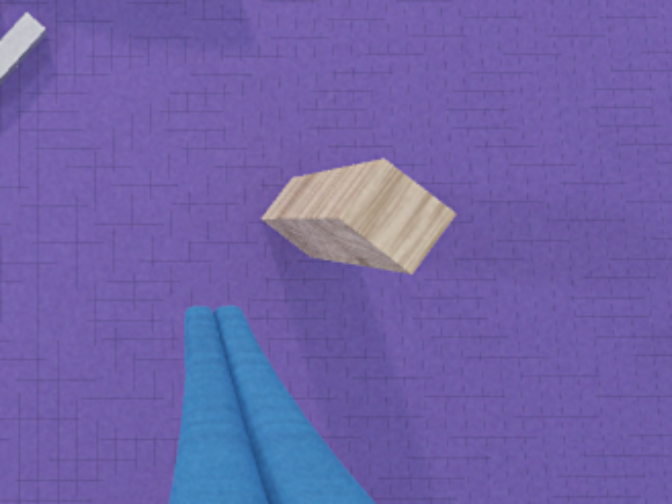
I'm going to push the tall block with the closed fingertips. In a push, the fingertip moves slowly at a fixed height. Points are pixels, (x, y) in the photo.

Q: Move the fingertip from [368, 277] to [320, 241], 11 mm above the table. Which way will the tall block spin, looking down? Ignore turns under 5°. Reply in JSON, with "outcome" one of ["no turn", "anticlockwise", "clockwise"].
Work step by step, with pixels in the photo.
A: In the photo, it goes mostly left.
The center of mass is at [340, 216]. Projected to the push's height, it's at [307, 217].
The push's line passes below the center of mass.
Pushing left, below the center of mass, turns it clockwise.
Answer: {"outcome": "clockwise"}
